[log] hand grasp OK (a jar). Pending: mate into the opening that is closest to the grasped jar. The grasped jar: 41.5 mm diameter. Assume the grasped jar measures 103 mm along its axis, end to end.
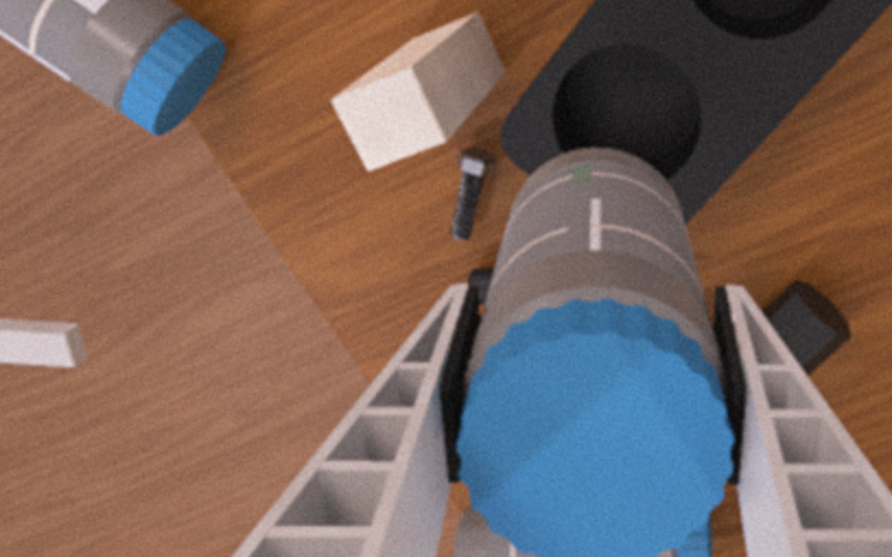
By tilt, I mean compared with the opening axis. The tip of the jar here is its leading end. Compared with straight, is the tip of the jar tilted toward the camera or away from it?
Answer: The tip is tilted 6° away from the camera.
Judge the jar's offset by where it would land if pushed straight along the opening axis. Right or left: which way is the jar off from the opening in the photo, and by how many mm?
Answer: Right, 1.9 mm
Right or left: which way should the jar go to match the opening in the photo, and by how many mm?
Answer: Left, 1.9 mm
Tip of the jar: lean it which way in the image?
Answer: Right
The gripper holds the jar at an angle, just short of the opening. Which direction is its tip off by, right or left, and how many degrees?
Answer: Left, 5 degrees
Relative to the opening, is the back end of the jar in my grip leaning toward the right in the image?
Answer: Yes
